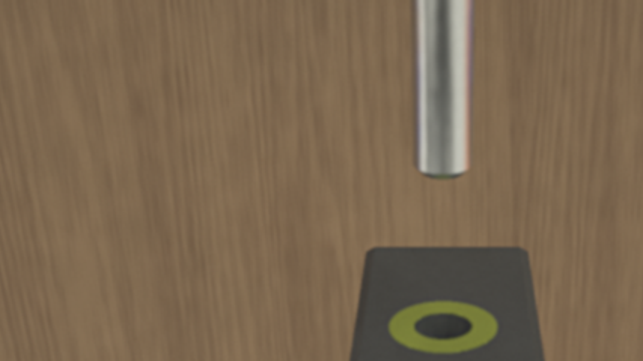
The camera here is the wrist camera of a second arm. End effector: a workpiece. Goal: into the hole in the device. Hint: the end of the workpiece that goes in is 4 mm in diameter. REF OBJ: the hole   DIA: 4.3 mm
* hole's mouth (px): (443, 326)
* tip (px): (442, 172)
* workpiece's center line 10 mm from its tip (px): (442, 15)
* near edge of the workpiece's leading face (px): (442, 179)
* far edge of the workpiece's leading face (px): (442, 165)
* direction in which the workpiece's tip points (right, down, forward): [0.00, 0.84, 0.55]
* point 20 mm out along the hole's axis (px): (442, 41)
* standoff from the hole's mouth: 11.6 mm
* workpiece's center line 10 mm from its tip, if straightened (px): (442, 15)
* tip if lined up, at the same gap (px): (442, 172)
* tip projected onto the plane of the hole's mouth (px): (443, 326)
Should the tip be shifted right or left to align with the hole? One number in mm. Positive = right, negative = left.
0.0
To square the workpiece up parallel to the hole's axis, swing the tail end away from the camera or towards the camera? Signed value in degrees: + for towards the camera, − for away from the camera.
0
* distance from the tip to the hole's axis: 0.0 mm
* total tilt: 0°
